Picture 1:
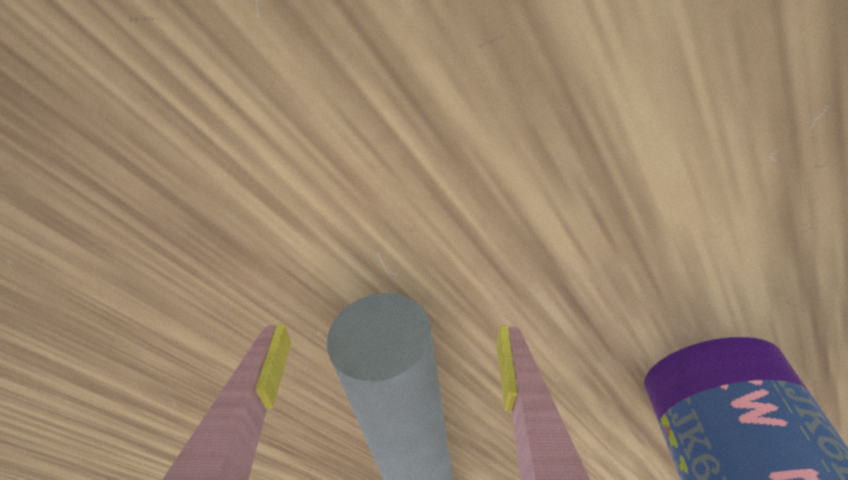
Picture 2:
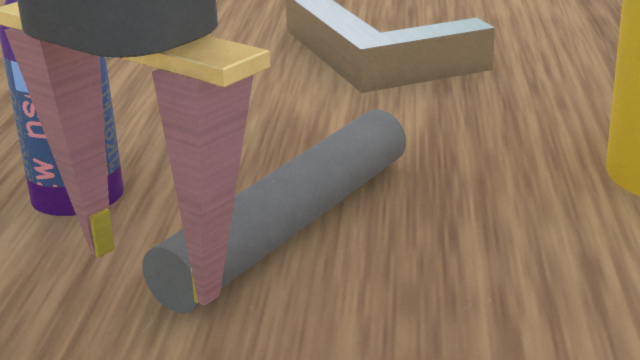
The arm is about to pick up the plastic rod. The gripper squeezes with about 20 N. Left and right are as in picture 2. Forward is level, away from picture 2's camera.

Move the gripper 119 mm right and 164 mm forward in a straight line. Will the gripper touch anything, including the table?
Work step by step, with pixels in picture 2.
Path of the gripper's tip: [152, 275] to [426, 101]
Height above the table: 17 mm to 17 mm
Nothing is in the way.
Answer: No.
